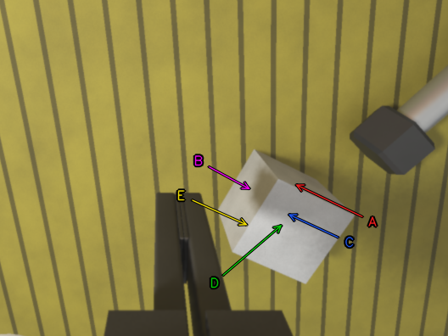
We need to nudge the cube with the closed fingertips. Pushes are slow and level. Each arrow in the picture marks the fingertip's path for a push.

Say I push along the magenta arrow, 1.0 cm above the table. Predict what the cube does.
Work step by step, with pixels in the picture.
The push goes from (208, 166) to (249, 188).
In the picture, it goes mostly right.
The center of mass is at (278, 212). Projected to the push's height, it's at (270, 200).
The push's line passes through the center of mass.
Pushing right, through the center of mass, slides it with almost no turn.
Answer: It slides along with almost no turn.
